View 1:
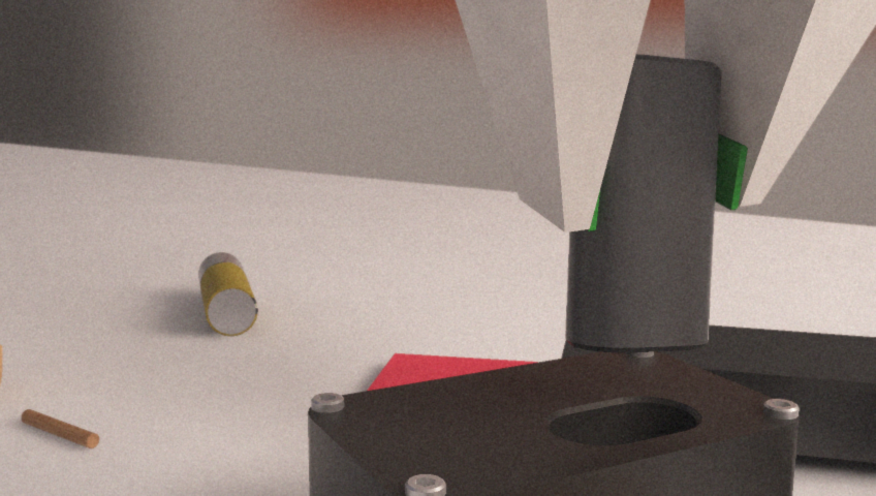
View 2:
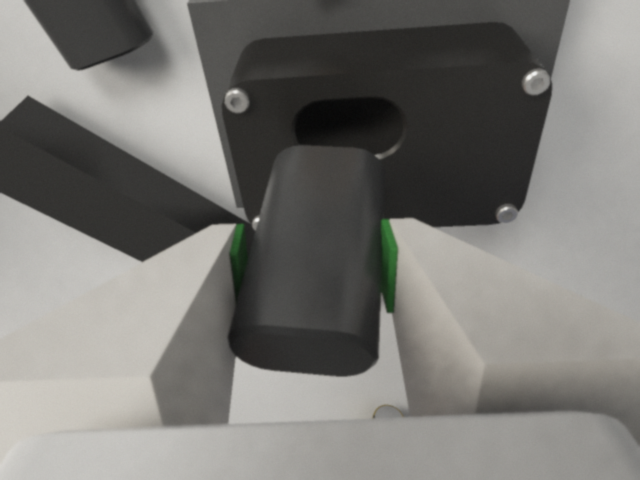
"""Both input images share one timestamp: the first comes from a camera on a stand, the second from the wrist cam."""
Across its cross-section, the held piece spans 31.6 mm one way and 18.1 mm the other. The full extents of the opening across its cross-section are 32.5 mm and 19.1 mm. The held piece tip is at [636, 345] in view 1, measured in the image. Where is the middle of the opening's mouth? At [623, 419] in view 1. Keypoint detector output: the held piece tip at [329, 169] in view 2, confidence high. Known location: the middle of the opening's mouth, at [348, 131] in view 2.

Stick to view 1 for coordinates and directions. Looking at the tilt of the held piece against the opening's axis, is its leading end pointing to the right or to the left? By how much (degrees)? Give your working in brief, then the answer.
Leading end at [636, 345]
50 mm back along its center line: [647, 103]
If it were straight, that would be at [647, 102]
The difference has a component of 0.2 px to the right
At about 5.07 px/mm, that's 0.2 / 5.07 = 0.0 mm
Its back end leans asin(0.0 / 50) = 0° that way
So: 0°
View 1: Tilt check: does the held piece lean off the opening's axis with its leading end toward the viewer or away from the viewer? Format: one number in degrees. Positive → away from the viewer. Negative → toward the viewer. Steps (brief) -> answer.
If it were straight, the held piece would be seen about 73° from end-on
It's seen about 82° from end-on
Its back end leans 82 - 73 = 9° away from the viewer, so its leading end points toward the viewer
So: -9
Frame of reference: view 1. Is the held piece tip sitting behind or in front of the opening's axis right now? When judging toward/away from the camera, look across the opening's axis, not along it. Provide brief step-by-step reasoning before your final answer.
View 1: leading end at [636, 345], opening at [623, 419]
View 2: leading end at [329, 169], opening at [348, 131]
Let g be the gap along the axis, d the offset away from view 1's camera, and s the offset to the right in view 1
s ≈ 2.0 mm
In view 1 it looks 15.3 mm out along the axis: 0.93 g + 0.36 d = 15.3
In view 2 it looks -5.9 mm across the axis (right is positive): -0.62 d - 0.78 s = -5.9
Solving: g = 13.7 mm, d = 7.0 mm
So: behind
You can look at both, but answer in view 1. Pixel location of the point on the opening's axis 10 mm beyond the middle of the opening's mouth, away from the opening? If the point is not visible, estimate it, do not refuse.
[625, 372]
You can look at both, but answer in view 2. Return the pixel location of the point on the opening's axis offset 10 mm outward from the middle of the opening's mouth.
[349, 148]
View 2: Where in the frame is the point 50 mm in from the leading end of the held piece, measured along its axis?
[306, 320]
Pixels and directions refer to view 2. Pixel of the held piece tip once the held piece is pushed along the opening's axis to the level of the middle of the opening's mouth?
[329, 144]
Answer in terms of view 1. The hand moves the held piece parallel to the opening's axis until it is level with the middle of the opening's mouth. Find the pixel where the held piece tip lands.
[633, 408]
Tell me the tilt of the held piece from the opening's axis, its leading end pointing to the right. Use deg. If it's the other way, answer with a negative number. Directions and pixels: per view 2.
5
